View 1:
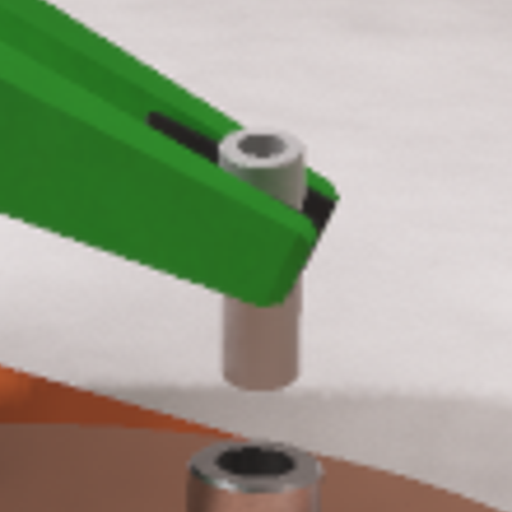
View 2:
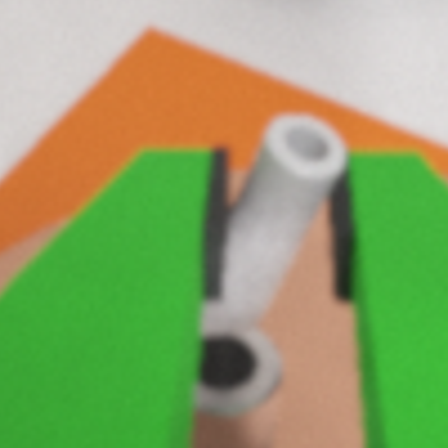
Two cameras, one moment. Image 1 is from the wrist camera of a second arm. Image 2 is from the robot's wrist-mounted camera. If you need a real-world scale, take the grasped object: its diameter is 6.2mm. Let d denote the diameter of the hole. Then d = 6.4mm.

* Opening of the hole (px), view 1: [255, 462]
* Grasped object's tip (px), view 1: [260, 369]
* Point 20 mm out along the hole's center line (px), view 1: [268, 217]
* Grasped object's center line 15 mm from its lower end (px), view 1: [261, 199]
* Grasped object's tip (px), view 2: [227, 304]
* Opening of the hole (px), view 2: [222, 362]
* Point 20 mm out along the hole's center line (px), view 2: [237, 201]
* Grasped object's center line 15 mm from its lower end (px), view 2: [287, 183]
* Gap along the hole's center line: 7.8 mm
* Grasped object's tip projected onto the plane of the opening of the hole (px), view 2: [222, 361]
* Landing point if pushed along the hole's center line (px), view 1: [256, 462]

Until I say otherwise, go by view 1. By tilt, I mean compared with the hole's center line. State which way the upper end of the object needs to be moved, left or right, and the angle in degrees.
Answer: Right, 2 degrees

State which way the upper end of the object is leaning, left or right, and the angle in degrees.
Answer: Left, 2 degrees

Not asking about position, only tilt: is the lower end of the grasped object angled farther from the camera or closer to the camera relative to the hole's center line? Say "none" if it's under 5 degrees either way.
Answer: Farther

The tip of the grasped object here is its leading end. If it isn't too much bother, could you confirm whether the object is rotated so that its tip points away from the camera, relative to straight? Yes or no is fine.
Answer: Yes

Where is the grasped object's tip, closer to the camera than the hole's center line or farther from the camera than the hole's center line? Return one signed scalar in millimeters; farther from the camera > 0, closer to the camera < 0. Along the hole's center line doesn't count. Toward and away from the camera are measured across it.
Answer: 0.0

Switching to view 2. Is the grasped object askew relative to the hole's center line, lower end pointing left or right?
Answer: Left

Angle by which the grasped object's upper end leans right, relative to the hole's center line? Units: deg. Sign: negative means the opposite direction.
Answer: 14
